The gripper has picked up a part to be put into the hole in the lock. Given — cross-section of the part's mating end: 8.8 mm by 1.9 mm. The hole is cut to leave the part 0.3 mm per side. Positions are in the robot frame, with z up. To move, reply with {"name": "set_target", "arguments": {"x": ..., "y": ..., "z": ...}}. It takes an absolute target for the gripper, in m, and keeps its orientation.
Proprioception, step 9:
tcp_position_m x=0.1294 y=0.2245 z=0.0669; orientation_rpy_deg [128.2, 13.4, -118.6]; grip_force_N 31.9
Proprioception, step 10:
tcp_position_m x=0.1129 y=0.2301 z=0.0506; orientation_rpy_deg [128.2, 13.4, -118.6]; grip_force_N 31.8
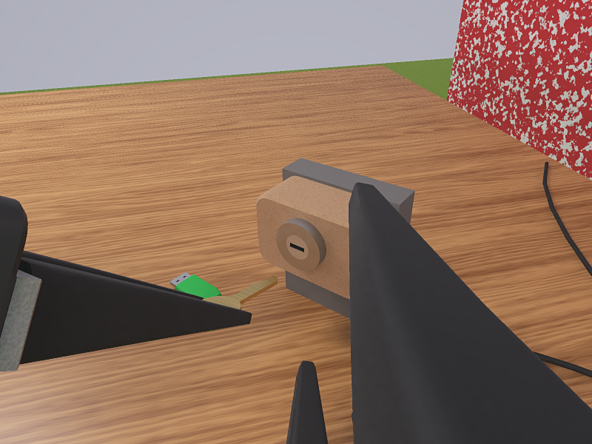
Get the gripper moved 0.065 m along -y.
{"name": "set_target", "arguments": {"x": 0.1129, "y": 0.1651, "z": 0.0506}}
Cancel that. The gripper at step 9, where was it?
x=0.1294 y=0.2245 z=0.0669
